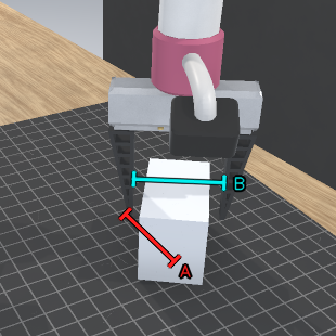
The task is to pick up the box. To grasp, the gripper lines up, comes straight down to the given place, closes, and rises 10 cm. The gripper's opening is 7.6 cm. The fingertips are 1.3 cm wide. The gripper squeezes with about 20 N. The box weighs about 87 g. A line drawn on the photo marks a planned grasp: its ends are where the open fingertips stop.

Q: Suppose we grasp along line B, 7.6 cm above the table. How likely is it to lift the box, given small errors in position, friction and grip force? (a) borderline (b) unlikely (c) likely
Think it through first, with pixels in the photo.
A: Open fingertips: (133, 178) and (224, 182)
Way in: clear.
Between the pads: nothing. They close 1.0 cm short of it.
Answer: b
